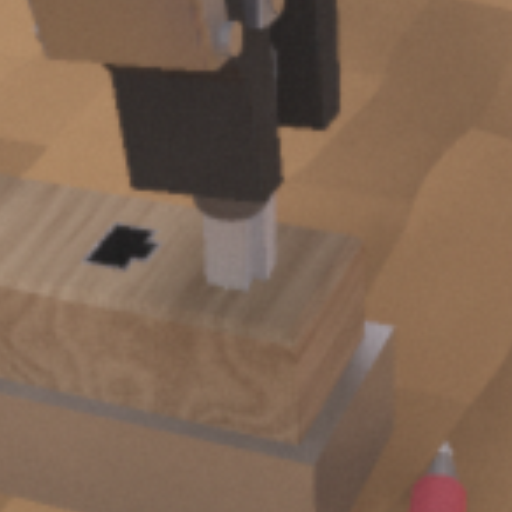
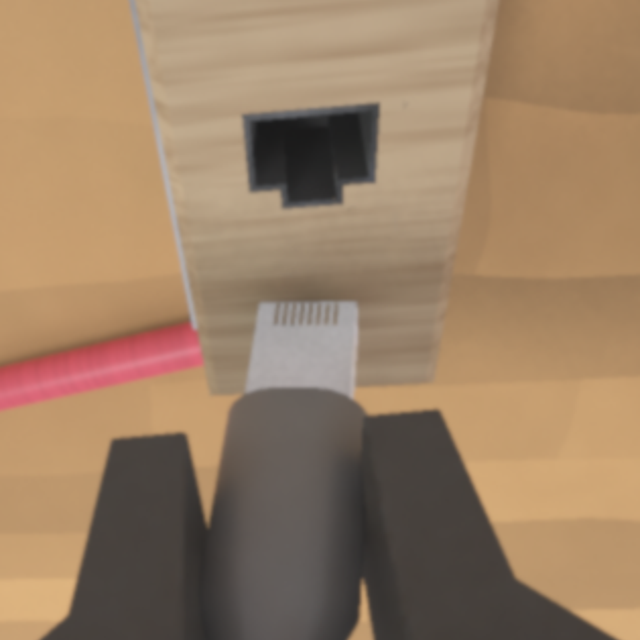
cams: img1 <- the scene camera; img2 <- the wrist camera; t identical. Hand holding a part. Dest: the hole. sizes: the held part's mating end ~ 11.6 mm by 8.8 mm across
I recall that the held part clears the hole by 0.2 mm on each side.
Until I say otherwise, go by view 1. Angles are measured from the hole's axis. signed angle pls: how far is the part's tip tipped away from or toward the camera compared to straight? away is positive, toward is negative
+9°

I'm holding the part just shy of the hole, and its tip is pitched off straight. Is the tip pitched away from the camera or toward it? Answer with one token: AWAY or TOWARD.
AWAY

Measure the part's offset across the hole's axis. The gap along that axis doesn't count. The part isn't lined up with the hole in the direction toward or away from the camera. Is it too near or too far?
Too near

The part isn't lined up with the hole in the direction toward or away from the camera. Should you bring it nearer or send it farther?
Farther

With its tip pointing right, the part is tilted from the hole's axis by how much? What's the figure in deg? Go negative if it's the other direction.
0

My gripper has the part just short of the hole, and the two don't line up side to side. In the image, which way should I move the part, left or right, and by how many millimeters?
Left, 19 mm

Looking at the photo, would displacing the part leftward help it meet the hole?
Yes
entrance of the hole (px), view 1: [120, 246]
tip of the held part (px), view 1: [238, 264]
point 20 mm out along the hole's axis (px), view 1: [111, 138]
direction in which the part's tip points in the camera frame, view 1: [0.07, 0.79, 0.61]
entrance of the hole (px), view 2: [311, 149]
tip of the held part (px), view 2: [309, 320]
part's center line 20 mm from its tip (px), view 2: [294, 455]
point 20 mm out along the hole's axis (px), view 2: [323, 277]
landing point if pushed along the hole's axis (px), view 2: [309, 314]
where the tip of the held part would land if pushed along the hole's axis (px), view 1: [238, 270]
